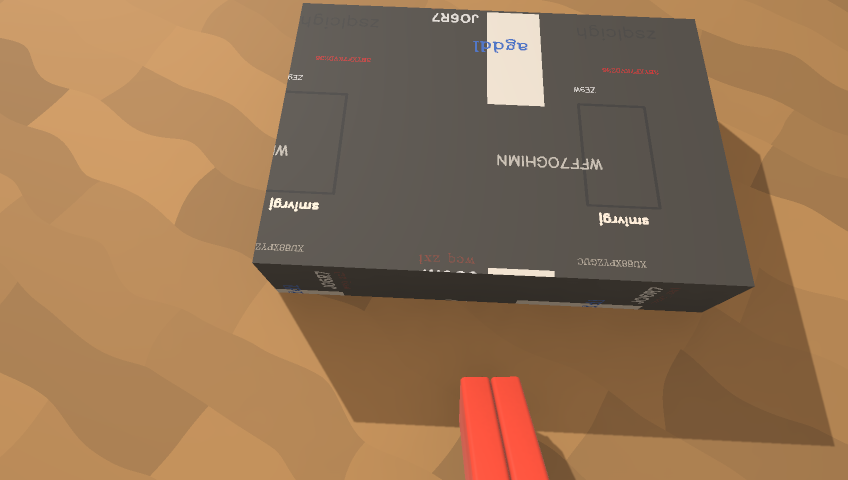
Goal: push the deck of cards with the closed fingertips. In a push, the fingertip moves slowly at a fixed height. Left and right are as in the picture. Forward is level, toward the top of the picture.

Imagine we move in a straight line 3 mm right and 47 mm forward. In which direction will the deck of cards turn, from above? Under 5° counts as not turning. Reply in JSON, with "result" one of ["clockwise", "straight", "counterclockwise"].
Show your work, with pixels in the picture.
The push goes from (487, 395) to (492, 189).
In the picture, it goes mostly up.
The center of mass is at (493, 151). Projected to the push's height, it's at (490, 163).
The push's line passes through the center of mass.
Pushing up, through the center of mass, slides it with almost no turn.
Answer: {"result": "straight"}

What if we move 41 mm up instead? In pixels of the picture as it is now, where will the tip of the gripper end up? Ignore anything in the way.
(529, 362)

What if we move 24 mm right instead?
(605, 394)
